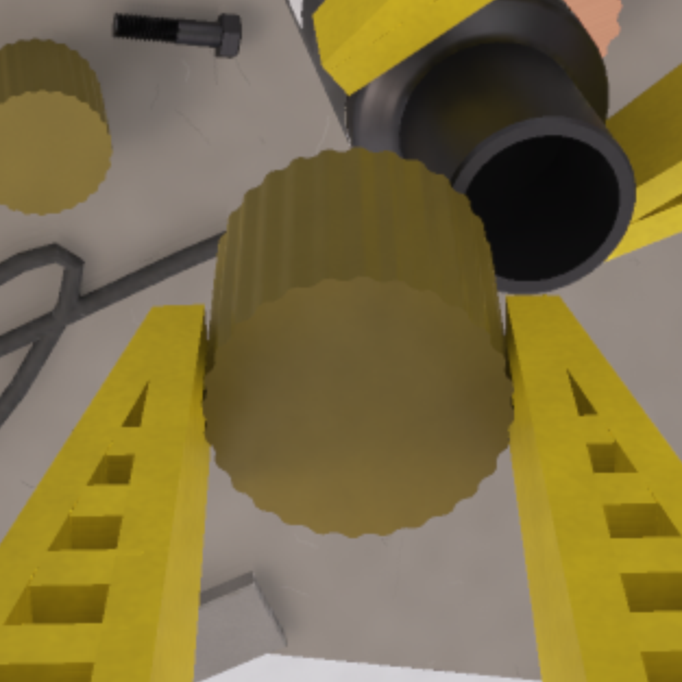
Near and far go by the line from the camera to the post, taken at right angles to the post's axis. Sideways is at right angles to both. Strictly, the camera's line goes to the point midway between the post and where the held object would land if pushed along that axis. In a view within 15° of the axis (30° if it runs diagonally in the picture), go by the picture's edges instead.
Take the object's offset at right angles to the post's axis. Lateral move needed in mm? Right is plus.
18.0 mm

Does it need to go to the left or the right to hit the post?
right

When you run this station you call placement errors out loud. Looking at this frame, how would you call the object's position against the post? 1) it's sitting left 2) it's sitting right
1

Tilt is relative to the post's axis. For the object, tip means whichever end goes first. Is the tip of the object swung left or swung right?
It's swung right.

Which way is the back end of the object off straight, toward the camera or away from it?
Toward the camera, by 4.8°.

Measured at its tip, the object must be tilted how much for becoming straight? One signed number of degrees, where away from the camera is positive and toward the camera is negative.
-4.8°

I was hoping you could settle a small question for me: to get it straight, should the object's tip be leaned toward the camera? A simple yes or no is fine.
Yes
